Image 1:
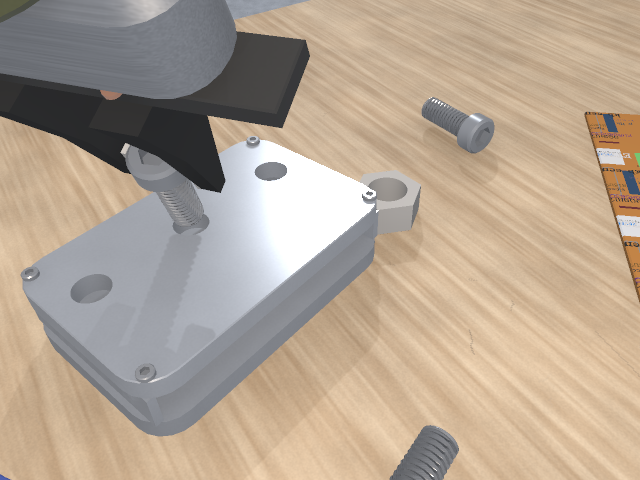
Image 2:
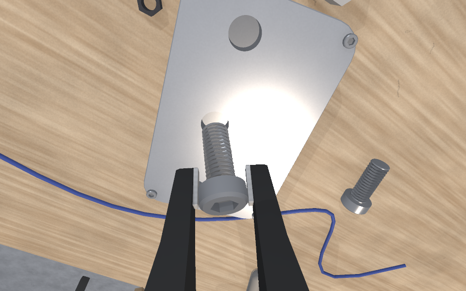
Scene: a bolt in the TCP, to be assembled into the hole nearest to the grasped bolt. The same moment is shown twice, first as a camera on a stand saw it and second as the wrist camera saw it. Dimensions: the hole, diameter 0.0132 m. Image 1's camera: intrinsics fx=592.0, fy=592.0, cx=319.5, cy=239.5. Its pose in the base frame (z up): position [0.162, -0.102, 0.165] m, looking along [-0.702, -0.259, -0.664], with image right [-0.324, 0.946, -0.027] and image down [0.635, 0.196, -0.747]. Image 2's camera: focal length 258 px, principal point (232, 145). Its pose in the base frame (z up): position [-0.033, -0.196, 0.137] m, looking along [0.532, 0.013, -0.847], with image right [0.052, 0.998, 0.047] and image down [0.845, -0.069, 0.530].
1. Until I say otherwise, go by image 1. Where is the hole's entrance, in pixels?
(191, 223)
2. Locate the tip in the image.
(188, 213)
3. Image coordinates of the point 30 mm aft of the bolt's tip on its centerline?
(162, 165)
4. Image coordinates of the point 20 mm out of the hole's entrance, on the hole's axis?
(180, 178)
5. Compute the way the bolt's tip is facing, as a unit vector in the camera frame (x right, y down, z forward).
[0.07, 0.45, 0.89]
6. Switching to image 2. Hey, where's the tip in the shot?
(214, 130)
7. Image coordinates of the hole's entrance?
(214, 124)
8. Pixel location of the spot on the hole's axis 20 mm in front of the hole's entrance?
(214, 147)
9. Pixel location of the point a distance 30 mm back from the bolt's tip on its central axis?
(222, 189)
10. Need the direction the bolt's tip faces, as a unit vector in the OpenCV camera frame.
[-0.14, -0.79, 0.60]
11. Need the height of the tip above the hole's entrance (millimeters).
5.1 mm
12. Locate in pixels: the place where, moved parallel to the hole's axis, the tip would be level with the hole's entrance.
(215, 125)
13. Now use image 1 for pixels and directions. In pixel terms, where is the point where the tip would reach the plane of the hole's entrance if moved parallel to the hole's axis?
(190, 224)
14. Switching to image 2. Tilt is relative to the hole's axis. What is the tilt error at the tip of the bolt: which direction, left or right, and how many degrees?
Left, 7°
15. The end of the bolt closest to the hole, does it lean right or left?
It leans left.
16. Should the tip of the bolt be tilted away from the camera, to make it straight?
Yes
